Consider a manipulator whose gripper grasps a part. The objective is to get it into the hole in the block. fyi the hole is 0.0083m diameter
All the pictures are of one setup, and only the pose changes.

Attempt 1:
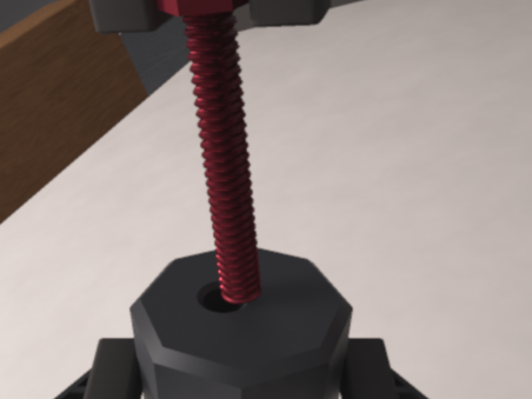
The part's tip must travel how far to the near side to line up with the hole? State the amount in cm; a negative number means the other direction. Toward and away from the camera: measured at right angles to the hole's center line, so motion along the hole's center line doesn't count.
-0.10
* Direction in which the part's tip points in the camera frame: [0.10, 0.76, 0.65]
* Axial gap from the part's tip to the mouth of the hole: 0.15 cm

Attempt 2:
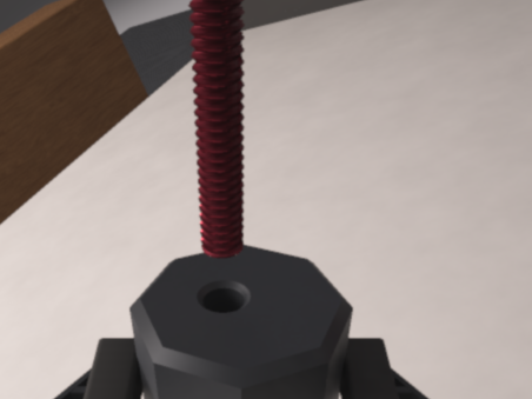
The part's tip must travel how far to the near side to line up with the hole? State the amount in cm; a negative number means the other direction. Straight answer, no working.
0.00
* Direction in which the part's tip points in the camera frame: [0.00, 0.74, 0.67]
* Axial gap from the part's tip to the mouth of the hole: 1.12 cm

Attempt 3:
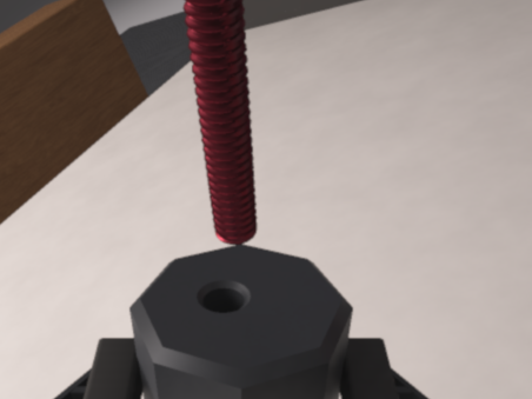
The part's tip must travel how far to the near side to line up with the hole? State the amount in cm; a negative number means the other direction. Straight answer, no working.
0.11
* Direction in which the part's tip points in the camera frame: [0.07, 0.57, 0.82]
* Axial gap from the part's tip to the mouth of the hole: 1.40 cm

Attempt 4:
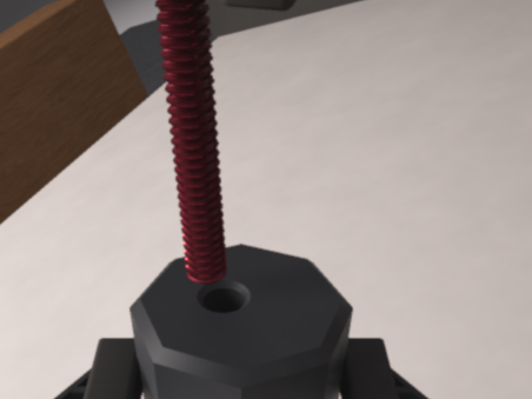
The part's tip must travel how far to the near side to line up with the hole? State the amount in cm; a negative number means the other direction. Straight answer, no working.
0.15
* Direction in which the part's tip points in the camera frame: [0.04, 0.75, 0.66]
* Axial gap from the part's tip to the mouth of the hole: 0.44 cm

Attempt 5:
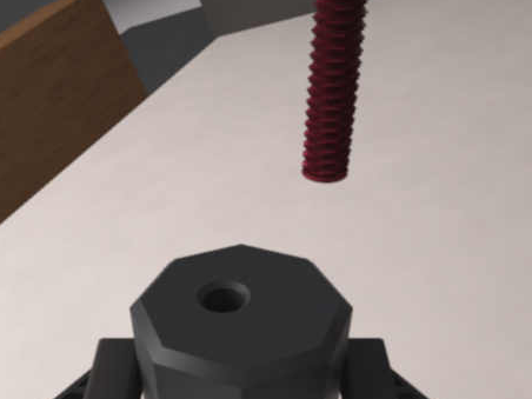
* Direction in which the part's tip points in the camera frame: [-0.01, 0.78, 0.62]
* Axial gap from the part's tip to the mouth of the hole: 2.61 cm
